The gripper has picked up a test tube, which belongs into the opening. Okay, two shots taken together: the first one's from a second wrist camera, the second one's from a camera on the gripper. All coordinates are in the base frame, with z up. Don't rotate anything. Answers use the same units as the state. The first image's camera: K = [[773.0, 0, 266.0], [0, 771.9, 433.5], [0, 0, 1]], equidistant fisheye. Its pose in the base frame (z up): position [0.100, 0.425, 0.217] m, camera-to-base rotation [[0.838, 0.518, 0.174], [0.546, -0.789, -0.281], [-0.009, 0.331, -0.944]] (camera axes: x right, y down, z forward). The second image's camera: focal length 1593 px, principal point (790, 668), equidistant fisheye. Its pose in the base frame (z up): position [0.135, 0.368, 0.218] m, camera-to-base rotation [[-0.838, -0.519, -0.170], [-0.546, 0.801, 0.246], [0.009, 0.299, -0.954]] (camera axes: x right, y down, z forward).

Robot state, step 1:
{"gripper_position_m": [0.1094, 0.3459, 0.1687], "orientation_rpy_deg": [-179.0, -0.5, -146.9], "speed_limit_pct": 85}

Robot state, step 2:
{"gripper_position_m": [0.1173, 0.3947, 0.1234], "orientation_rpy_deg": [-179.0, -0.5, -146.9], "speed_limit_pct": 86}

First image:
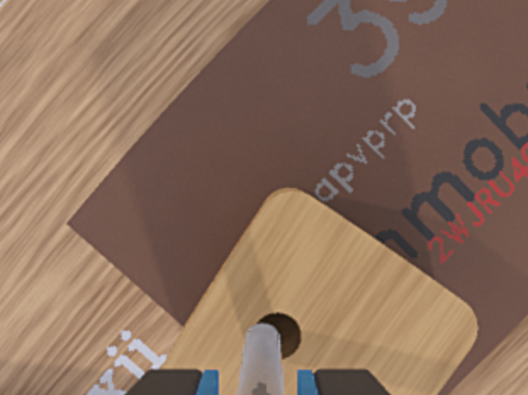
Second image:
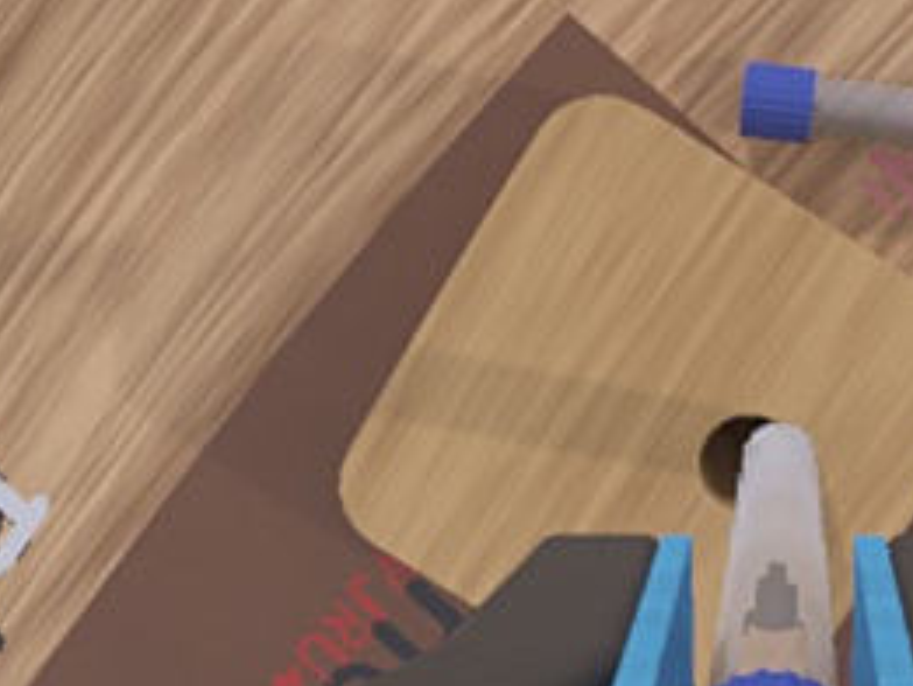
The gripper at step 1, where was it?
[0.1094, 0.3459, 0.1687]
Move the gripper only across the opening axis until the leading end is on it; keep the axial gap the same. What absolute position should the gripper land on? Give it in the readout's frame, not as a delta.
[0.1197, 0.3972, 0.1234]
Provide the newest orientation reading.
[-179.0, -0.5, -146.9]
